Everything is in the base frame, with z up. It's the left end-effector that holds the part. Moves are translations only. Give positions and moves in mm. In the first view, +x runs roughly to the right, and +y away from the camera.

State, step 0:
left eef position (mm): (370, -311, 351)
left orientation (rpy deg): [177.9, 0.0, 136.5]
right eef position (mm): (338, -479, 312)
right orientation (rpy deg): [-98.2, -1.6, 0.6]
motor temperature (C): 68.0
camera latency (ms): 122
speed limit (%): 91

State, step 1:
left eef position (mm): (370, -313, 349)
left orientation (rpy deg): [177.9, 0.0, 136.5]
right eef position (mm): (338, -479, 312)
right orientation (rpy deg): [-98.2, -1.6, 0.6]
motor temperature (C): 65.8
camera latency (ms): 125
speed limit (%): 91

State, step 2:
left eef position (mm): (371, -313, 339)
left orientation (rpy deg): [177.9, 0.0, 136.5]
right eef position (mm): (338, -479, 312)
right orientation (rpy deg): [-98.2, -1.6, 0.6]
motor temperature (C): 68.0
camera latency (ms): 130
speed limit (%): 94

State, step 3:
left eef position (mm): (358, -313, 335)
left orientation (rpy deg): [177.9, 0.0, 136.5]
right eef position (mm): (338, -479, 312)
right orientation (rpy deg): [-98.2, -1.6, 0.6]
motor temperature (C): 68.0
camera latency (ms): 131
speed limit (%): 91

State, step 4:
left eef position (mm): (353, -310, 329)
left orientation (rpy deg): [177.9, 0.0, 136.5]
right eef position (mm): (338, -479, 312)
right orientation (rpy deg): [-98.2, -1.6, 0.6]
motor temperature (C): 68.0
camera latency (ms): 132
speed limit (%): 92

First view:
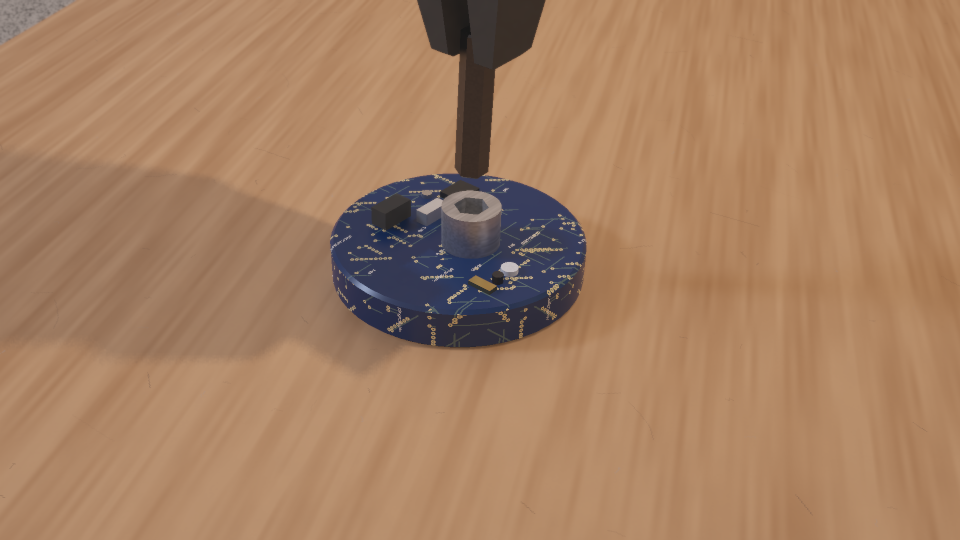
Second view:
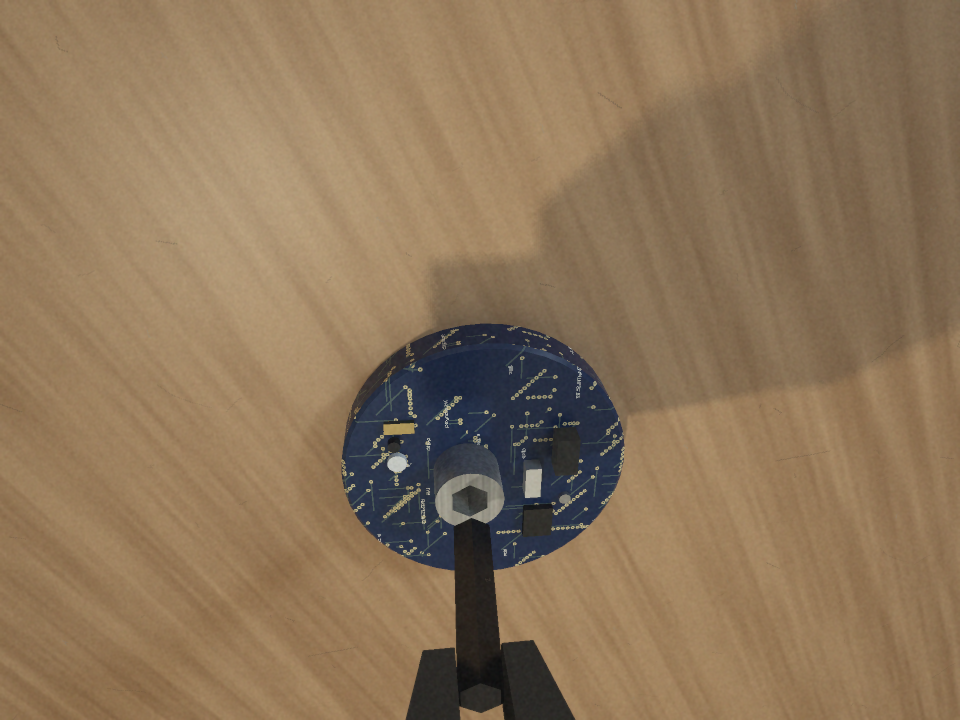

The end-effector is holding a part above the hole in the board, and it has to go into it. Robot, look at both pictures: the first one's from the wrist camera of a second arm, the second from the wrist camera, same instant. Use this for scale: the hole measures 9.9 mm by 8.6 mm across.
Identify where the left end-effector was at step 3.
(358, -313, 335)
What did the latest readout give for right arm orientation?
[-98.2, -1.6, 0.6]
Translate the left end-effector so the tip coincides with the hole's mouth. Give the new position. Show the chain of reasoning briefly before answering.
Now at (353, -310, 329)
Move by (0, 1, -12)
x: 353 + 0 = 353
y: -310 + 1 = -309
z: 329 - 12 = 317
=> (353, -309, 317)
